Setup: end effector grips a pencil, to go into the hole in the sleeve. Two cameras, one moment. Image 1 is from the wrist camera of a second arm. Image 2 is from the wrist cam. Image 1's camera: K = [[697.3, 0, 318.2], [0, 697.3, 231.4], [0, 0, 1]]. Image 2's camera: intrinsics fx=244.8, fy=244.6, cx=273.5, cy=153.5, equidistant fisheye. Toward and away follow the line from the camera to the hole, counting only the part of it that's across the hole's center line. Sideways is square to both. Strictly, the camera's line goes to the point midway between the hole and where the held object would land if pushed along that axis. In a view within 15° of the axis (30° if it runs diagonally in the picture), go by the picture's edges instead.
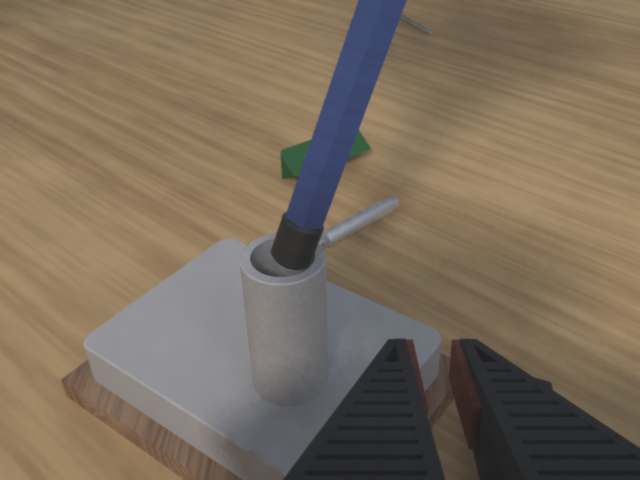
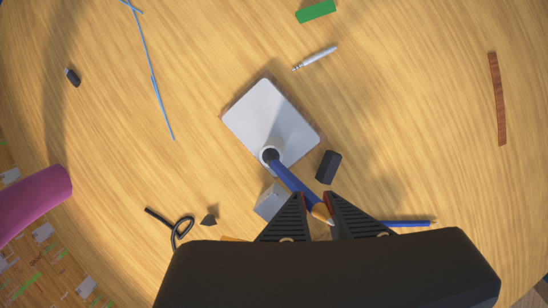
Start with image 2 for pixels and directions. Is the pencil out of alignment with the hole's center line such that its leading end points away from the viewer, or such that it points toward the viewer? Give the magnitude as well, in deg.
10° away
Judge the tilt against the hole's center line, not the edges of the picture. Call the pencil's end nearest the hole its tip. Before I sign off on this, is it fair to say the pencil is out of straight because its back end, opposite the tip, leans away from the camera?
No
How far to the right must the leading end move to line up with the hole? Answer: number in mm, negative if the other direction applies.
-2.4
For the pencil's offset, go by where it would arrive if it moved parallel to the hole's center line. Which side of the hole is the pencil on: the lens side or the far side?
the far side
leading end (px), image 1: (289, 259)
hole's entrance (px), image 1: (282, 256)
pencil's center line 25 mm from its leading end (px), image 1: (322, 166)
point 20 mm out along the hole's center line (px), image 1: (278, 185)
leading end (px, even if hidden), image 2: (271, 161)
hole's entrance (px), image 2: (270, 156)
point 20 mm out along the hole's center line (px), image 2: (267, 163)
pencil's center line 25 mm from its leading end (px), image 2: (279, 169)
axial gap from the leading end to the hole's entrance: 1.5 mm
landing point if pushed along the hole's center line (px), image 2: (272, 160)
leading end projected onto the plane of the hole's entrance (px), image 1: (290, 265)
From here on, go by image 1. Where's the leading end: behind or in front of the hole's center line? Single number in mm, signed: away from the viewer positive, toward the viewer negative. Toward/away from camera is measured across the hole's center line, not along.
-3.5
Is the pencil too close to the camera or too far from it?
Too close
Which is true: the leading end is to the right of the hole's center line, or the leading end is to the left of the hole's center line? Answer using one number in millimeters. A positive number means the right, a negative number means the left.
1.6
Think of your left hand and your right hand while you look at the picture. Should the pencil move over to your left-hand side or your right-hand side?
It should move over to the left-hand side.
